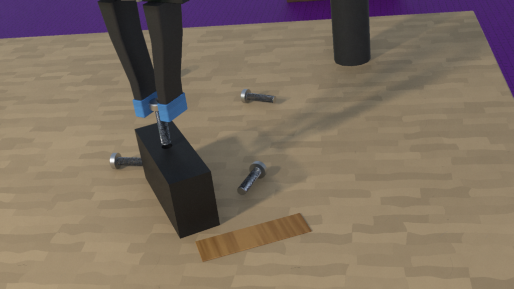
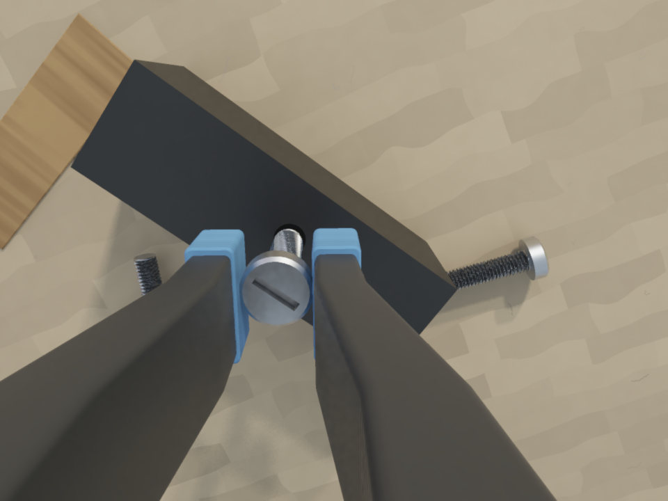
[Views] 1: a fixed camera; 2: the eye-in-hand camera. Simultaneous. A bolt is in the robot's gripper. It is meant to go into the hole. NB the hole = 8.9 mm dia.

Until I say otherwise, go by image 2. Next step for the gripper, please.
It's lined up and straight, so push it straight in.
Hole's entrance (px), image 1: (166, 146)
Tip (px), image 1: (166, 142)
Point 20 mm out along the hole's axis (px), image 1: (162, 124)
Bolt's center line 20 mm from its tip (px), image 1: (161, 120)
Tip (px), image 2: (288, 242)
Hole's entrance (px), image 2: (289, 239)
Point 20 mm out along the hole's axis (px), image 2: (284, 262)
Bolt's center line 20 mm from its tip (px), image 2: (282, 266)
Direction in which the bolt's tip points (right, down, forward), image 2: [-0.01, -0.29, 0.96]
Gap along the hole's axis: 0.32 cm
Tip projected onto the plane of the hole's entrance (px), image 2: (289, 239)
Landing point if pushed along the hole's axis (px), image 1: (167, 146)
